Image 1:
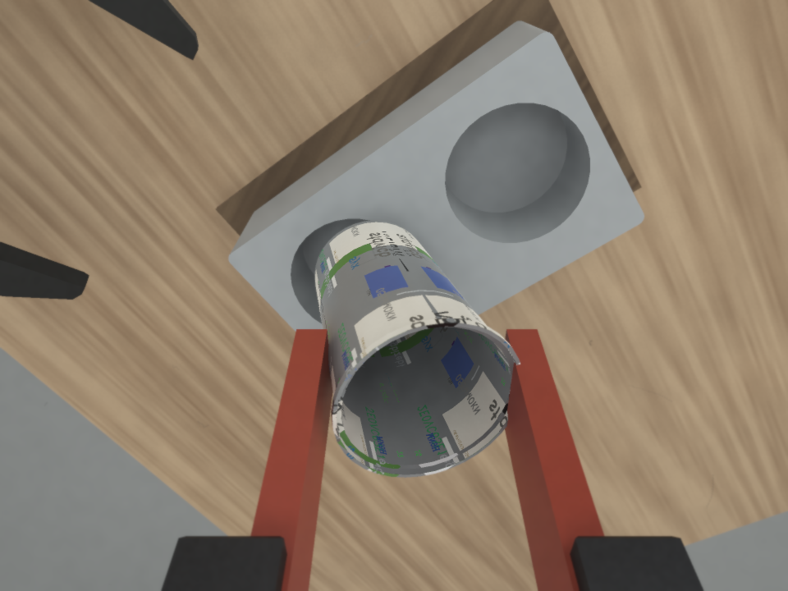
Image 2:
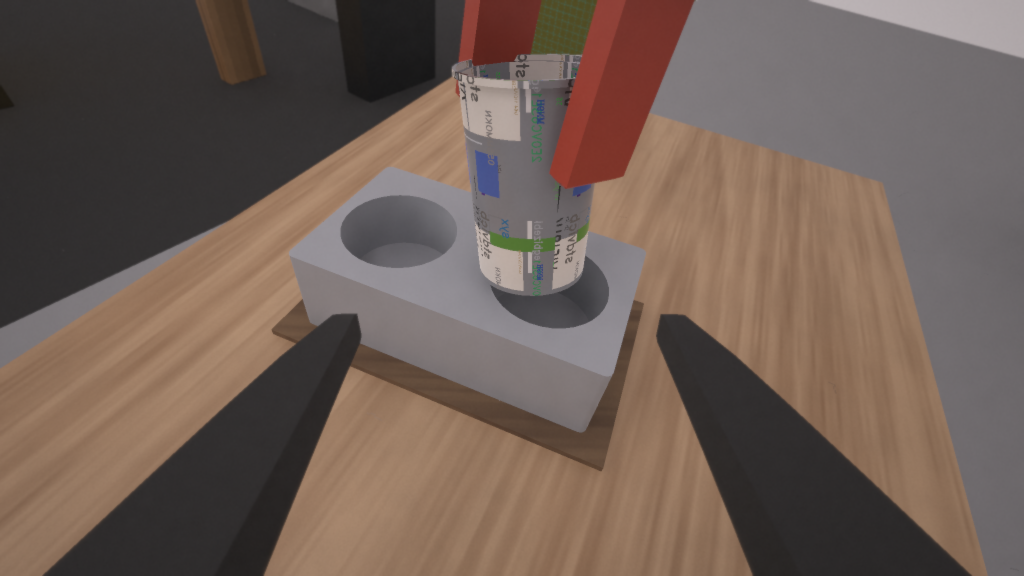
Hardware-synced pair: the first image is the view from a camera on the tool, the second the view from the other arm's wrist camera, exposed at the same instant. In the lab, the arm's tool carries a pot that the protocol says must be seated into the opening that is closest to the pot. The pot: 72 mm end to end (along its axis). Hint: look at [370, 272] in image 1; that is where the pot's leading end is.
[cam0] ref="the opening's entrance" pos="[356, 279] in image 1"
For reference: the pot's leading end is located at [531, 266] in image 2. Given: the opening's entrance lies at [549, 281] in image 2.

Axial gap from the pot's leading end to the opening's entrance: 5.8 mm
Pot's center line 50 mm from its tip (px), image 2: [532, 138]
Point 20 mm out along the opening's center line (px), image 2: [558, 243]
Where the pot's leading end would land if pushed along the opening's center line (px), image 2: [529, 276]
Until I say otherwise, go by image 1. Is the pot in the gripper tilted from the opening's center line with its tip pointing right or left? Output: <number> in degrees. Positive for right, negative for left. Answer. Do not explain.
-14
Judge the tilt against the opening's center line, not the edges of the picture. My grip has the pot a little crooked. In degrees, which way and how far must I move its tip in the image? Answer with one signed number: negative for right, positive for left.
-14°
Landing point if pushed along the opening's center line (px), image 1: [371, 265]
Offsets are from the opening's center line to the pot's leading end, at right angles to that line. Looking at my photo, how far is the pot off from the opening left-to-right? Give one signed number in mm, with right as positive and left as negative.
+5.1 mm
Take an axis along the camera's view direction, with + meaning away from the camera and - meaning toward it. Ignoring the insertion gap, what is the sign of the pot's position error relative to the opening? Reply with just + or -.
-
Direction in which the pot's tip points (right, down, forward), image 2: [0.01, 0.83, 0.56]
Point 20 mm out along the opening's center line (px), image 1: [352, 307]
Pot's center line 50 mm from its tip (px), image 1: [407, 354]
